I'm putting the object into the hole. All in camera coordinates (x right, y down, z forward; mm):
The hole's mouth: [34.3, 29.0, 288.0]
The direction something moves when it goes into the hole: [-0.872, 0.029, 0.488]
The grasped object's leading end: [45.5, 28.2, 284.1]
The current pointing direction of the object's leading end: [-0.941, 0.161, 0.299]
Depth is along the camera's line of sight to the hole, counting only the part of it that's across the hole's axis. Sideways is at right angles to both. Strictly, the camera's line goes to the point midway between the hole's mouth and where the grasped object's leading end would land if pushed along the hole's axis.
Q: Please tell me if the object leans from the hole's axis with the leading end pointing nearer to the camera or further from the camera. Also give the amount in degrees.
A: Nearer, 11°
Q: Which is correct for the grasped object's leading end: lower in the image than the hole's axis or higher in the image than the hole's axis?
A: Higher
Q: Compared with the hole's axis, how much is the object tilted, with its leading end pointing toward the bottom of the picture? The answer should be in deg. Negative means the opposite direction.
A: 9
